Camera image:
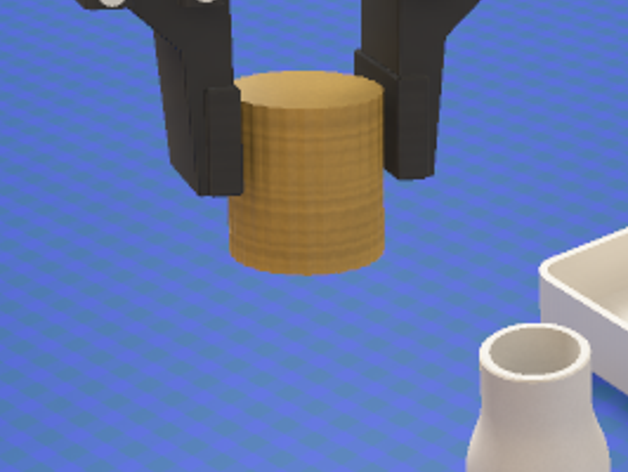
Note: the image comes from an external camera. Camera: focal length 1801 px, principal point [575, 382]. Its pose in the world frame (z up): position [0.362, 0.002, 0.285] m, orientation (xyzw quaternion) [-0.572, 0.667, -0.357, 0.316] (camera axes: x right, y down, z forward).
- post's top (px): [534, 350]
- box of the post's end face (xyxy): [481, 323, 588, 379]
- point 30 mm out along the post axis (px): [530, 211]
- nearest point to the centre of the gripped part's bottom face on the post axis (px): [531, 232]
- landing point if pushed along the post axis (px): [319, 369]
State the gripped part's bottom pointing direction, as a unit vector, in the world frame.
[-0.17, 0.08, -0.98]
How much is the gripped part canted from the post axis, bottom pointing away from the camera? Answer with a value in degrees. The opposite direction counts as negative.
-10
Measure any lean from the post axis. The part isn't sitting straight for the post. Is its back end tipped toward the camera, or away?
Away
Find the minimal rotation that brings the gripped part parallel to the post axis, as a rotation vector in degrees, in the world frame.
[-4, -10, 0]
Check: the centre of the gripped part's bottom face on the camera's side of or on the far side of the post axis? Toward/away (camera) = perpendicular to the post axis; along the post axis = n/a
camera's side
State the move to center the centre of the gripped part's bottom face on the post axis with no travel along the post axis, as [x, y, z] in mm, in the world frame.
[-0.1, -41.1, 0.0]
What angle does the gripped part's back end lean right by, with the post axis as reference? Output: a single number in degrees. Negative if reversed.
4
